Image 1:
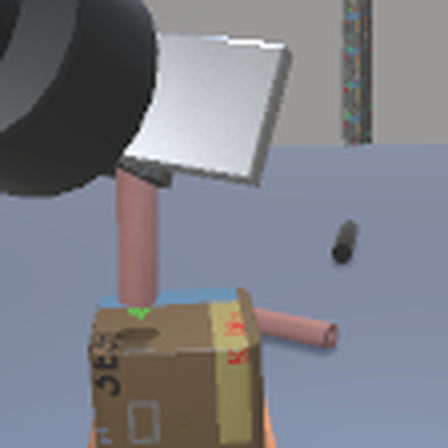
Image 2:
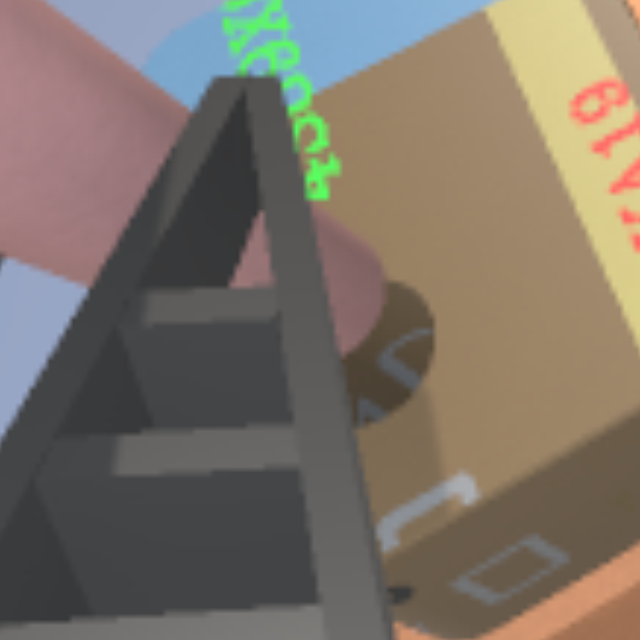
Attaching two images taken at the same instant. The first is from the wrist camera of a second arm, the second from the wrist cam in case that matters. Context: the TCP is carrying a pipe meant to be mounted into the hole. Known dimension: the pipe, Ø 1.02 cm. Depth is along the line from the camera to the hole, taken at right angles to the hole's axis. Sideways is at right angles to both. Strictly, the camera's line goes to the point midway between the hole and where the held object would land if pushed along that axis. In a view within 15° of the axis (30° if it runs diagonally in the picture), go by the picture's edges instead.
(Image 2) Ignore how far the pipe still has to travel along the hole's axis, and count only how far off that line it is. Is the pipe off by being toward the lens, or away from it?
Away from the lens, 1 mm.
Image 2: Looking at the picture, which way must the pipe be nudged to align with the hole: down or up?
Down
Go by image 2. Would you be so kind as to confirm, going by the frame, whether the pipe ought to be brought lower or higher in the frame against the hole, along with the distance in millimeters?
Lower, 1 mm
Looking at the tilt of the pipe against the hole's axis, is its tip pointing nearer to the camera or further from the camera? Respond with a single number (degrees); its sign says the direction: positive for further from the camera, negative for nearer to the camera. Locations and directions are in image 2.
13
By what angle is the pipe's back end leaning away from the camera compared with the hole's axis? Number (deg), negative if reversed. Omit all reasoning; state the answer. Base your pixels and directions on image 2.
-13
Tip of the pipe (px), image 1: (137, 298)
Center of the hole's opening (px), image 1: (137, 334)
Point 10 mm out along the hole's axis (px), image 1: (134, 298)
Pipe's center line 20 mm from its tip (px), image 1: (137, 230)
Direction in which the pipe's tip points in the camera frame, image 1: [0.04, 0.86, 0.51]
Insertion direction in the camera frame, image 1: [0.09, 0.95, 0.30]
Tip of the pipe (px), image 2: (317, 294)
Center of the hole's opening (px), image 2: (363, 351)
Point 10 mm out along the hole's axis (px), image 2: (309, 312)
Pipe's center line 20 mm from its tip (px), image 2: (223, 243)
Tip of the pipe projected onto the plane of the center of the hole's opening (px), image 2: (367, 332)
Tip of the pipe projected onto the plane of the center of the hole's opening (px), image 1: (140, 332)
